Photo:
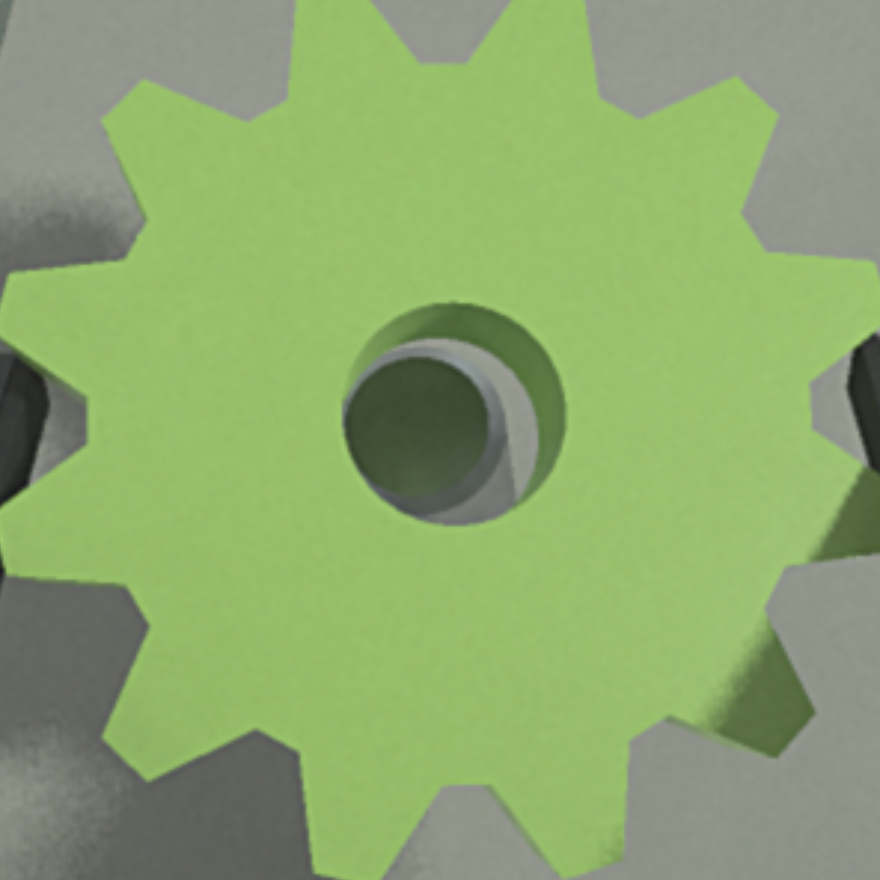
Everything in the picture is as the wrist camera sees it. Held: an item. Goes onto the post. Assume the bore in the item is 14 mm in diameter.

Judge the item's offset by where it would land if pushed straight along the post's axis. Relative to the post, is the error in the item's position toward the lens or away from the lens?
Toward the lens
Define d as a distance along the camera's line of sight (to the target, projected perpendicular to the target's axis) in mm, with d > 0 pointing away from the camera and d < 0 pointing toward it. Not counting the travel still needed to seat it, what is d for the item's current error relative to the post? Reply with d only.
-5
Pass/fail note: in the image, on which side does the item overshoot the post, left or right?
Right
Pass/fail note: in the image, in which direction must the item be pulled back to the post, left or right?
Left
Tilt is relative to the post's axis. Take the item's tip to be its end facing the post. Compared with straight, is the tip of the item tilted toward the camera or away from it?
The tip is tilted 11° away from the camera.
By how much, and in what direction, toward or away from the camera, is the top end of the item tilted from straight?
11° toward the camera
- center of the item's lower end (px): (438, 437)
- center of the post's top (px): (416, 425)
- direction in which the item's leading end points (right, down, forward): [-0.07, 0.15, 0.99]
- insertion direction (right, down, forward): [0.09, 0.31, 0.95]
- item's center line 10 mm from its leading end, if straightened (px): (426, 394)
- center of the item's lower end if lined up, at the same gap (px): (401, 377)
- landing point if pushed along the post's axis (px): (450, 481)
